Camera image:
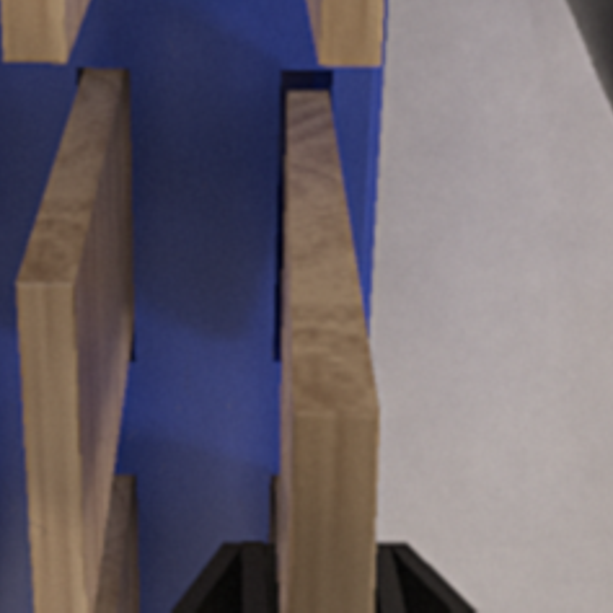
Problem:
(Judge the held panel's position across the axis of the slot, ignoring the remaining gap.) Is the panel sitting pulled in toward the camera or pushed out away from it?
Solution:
Pushed out away from the camera, 1.1 mm.
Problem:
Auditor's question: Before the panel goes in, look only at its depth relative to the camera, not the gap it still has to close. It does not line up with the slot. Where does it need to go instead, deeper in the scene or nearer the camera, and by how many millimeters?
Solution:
Nearer the camera, 1.1 mm
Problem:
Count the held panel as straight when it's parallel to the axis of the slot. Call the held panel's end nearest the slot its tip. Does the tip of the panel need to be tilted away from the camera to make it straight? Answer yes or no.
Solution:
no
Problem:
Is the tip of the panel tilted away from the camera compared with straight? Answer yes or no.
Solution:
yes
